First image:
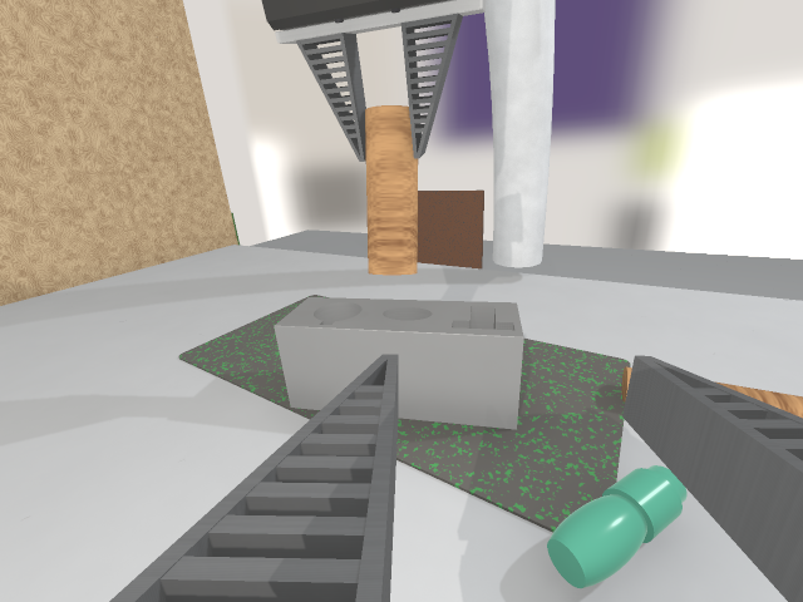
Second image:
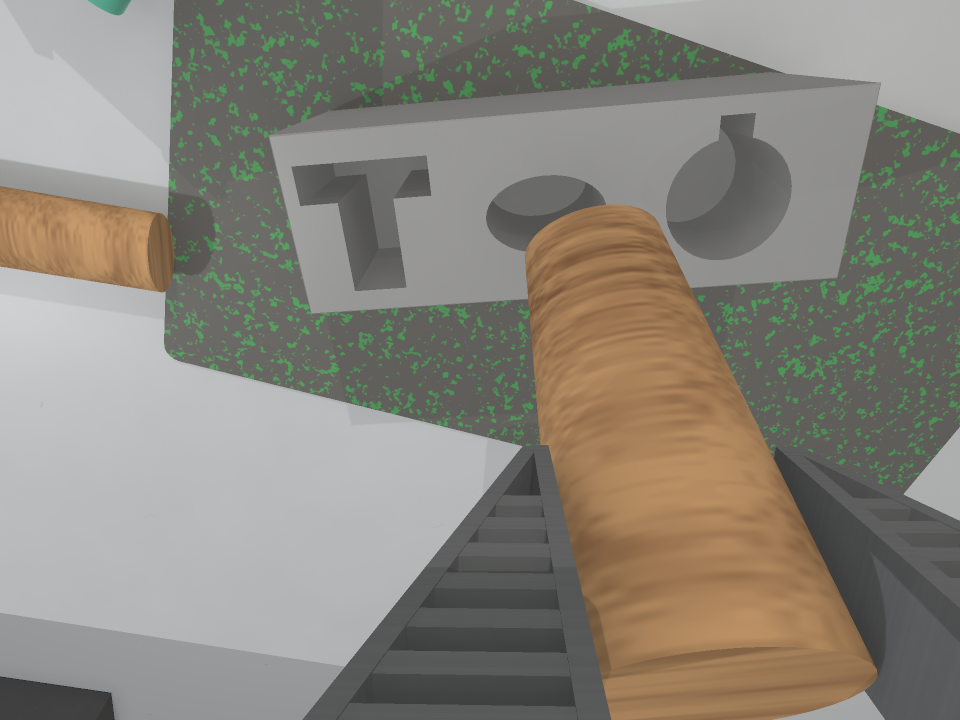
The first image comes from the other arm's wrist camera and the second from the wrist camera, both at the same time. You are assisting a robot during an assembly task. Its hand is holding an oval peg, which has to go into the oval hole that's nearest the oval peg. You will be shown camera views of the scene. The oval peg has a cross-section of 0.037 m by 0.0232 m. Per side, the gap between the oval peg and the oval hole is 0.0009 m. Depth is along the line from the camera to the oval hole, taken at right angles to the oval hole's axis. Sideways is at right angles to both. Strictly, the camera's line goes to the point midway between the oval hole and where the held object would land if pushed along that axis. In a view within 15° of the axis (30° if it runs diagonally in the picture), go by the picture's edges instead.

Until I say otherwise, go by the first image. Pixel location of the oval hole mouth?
(407, 313)
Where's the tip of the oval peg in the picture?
(392, 273)
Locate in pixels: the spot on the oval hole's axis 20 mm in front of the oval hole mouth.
(405, 289)
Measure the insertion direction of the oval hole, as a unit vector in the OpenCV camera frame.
[0.06, 0.93, 0.37]
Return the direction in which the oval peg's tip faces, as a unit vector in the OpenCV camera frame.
[0.00, 0.98, 0.20]
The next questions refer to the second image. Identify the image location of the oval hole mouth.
(546, 215)
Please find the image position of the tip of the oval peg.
(591, 246)
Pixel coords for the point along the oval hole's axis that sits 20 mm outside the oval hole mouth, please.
(551, 232)
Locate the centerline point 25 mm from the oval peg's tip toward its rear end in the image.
(605, 297)
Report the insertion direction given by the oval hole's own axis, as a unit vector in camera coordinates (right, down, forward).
[0.02, -0.48, 0.88]
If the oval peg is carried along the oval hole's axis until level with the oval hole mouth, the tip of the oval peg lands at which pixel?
(576, 216)
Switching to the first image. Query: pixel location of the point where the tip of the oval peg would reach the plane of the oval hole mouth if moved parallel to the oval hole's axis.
(395, 312)
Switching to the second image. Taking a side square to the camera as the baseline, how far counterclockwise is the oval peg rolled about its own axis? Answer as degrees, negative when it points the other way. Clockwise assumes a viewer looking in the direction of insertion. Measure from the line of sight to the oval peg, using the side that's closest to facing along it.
-3
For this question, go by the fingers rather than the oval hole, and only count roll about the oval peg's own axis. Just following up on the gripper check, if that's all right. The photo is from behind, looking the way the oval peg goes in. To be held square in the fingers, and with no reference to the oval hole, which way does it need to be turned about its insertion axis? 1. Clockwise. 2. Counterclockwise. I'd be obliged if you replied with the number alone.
1
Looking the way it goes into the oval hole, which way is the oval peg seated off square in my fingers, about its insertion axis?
Counterclockwise
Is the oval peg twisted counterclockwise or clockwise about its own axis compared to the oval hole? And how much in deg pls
12° counterclockwise
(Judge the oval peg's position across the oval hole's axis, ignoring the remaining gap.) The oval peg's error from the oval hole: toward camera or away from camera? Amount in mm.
Away from camera, 4.3 mm.
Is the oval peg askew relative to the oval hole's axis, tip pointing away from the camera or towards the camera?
Towards
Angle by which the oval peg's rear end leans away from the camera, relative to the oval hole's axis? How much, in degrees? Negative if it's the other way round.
10
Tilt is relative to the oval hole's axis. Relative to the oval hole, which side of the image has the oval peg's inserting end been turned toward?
Right
